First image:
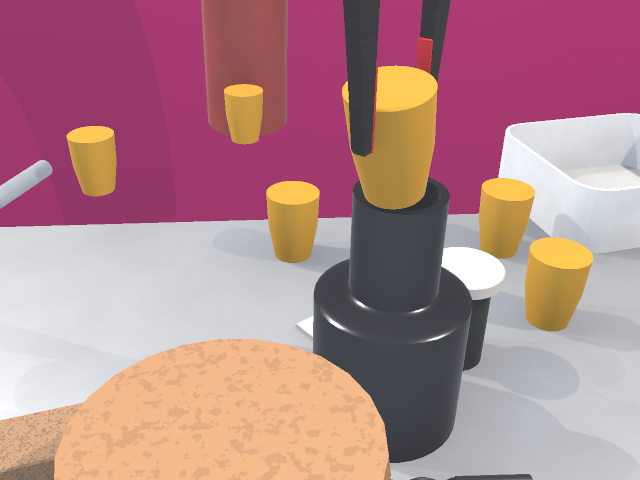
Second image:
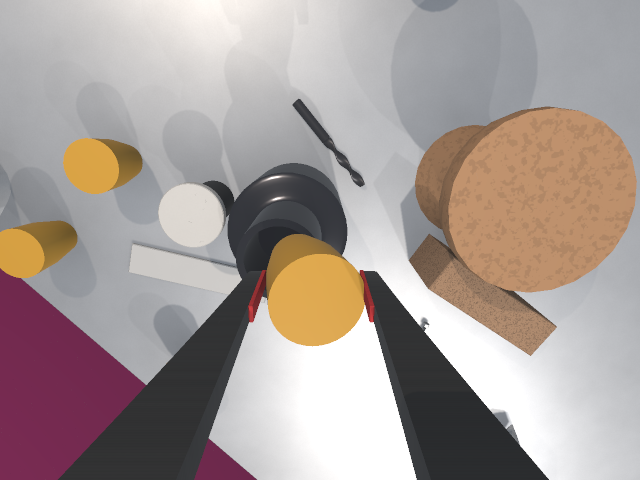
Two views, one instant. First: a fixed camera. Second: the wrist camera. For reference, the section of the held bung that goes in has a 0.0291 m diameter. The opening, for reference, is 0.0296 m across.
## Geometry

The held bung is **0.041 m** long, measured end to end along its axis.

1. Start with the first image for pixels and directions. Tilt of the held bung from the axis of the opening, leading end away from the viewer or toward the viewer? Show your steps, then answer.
If it were straight, the held bung would be seen about 64° from end-on
It's seen about 54° from end-on
Its rear end leans 64 - 54 = 10° toward the viewer, so its leading end points away from the viewer
Final answer: away

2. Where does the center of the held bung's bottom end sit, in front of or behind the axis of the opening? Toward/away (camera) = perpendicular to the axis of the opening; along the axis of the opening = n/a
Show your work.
The first image: leading end at [394, 190], opening at [401, 192]
The second image: leading end at [297, 260], opening at [278, 260]
Let g be the gap along the axis, d the offset away from the first image's camera, and s the offset to the right in the first image
s ≈ -2.5 mm
In the first image it looks 0.3 mm out along the axis: 0.9 g + 0.44 d = 0.3
In the second image it looks 7.1 mm across the axis (right is positive): -0.68 d - 0.73 s = 7.1
Solving: g = 4.1 mm, d = -7.8 mm
Final answer: in front

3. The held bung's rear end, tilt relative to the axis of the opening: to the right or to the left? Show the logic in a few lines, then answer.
Leading end at [394, 190]
30 mm back along its center line: [390, 118]
If it were straight, that would be at [400, 111]
The difference has a component of 9.2 px to the left
At about 2.98 px/mm, that's 9.2 / 2.98 = 3.1 mm
Its rear end leans asin(3.1 / 30) = 6° that way, so its leading end points to the right
Final answer: left
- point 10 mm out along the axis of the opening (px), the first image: [403, 167]
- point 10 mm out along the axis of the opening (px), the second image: [276, 268]
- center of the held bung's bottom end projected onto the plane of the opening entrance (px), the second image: [298, 256]
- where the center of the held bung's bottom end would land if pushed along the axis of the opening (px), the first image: [393, 201]

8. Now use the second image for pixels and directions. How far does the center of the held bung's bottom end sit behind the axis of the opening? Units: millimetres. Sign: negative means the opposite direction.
-3.5

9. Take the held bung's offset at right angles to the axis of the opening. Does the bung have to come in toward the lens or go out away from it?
out

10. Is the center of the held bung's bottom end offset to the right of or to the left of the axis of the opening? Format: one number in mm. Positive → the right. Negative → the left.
7.4

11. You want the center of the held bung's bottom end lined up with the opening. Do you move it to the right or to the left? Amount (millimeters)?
left, 7.4 mm
